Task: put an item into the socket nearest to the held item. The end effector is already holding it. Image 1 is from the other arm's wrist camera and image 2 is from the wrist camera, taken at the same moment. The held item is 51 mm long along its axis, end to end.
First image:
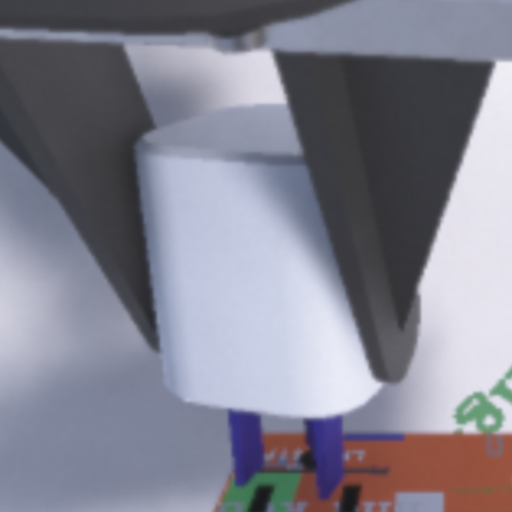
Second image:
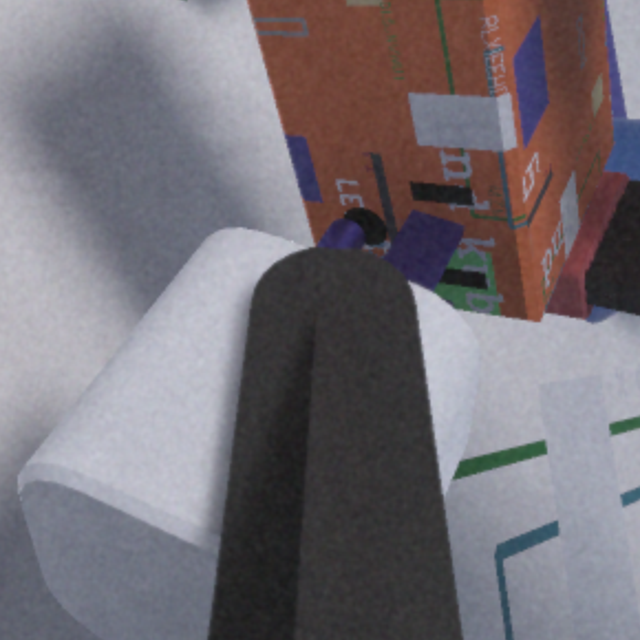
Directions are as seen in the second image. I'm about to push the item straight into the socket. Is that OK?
No. Turn the item 14 degrees counterclockwise, as seen from its tail end. Shift the item 0.7 mm right and 1.6 mm towards the camera. Then slide it straight in.
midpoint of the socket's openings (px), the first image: [311, 479]
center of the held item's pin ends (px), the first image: [305, 464]
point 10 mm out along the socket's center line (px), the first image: [307, 421]
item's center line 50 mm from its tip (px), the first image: [283, 134]
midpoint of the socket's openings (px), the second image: [409, 231]
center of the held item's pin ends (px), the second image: [394, 246]
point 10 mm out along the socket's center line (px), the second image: [377, 286]
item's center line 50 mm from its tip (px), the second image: [181, 602]
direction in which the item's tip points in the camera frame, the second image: [0.45, -0.59, 0.68]
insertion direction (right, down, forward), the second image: [0.45, -0.59, 0.68]
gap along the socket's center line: 1.7 mm
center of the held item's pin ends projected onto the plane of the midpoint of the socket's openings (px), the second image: [399, 237]
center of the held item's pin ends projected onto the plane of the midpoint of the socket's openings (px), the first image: [306, 473]

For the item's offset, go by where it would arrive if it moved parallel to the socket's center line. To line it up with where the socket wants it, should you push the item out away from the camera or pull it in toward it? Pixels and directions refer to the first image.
Pull in

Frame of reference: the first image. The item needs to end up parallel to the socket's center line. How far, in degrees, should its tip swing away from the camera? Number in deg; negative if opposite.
0
